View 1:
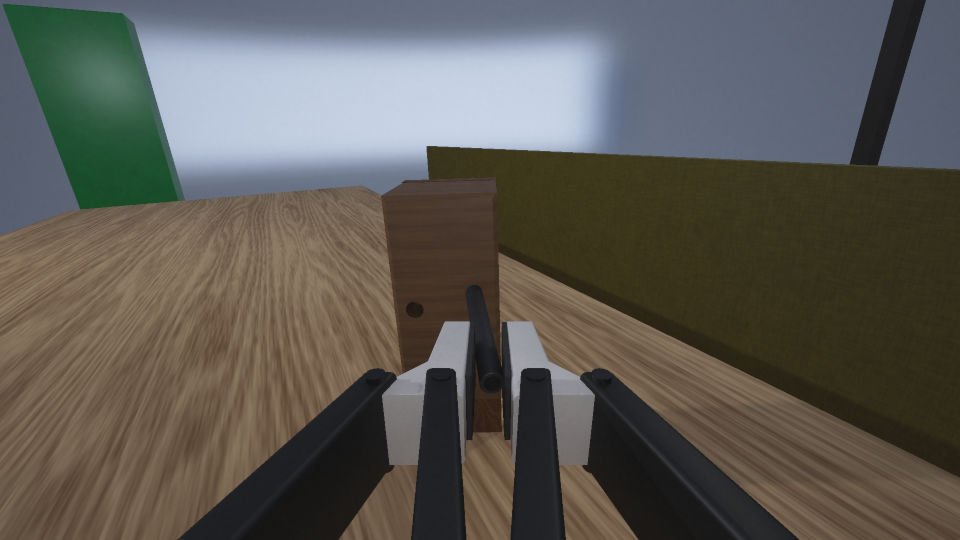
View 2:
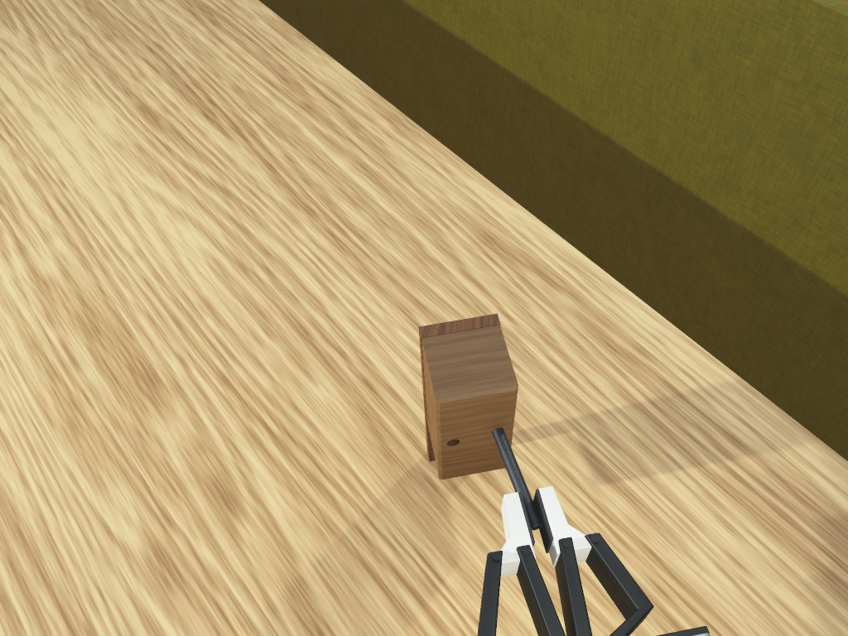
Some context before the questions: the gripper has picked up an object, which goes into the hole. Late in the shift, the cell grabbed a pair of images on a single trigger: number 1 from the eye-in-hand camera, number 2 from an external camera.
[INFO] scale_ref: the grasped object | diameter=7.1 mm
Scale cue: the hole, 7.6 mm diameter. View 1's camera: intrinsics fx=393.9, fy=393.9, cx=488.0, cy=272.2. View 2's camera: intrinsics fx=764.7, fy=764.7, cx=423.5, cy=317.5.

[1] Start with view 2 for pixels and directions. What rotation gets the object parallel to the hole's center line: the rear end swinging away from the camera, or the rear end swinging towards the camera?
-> towards

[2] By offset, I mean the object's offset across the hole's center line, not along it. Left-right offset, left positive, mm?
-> -26.5 mm

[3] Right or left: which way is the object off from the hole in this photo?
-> It's off to the right.

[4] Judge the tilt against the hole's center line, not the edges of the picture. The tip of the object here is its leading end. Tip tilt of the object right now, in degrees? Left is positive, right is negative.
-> +6°

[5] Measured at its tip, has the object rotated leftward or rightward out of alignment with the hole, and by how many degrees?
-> Leftward, 6°

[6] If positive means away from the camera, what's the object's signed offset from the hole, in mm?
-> -4.4 mm

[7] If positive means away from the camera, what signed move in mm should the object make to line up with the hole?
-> +4.4 mm
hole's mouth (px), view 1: [414, 309]
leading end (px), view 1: [473, 292]
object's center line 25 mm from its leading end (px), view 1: [479, 321]
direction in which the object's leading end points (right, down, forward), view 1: [-0.12, -0.37, 0.92]
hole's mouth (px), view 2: [453, 442]
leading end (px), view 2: [497, 430]
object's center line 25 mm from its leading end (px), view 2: [513, 469]
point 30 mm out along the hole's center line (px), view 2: [464, 489]
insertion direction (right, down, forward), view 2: [-0.18, -0.78, 0.60]
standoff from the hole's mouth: 1.6 mm
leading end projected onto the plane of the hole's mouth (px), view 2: [496, 428]
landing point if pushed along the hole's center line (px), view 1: [474, 291]

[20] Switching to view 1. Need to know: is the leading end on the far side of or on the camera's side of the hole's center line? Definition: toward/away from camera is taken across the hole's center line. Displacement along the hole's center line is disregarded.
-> camera's side

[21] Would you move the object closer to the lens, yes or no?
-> No
